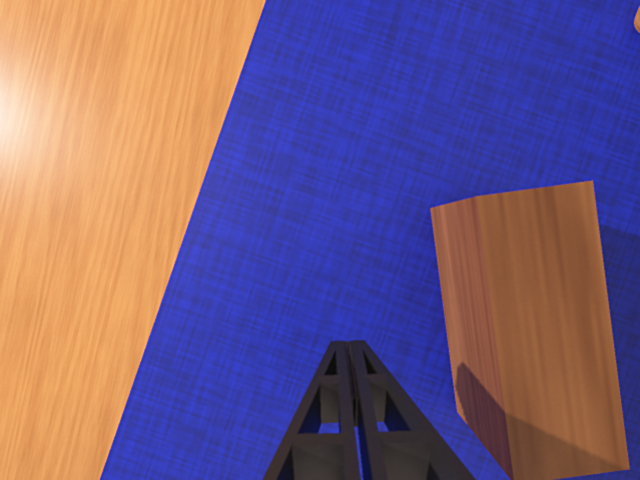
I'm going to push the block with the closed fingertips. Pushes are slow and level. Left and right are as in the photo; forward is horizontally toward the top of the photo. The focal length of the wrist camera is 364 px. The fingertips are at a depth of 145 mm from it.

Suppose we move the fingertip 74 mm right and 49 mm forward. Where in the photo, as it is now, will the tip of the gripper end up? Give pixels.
[533, 229]

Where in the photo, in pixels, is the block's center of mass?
[513, 316]

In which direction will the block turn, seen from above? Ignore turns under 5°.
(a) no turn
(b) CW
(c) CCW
b

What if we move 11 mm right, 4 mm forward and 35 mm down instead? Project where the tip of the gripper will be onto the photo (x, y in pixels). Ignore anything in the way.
[364, 323]

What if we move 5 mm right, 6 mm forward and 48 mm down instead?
[349, 314]
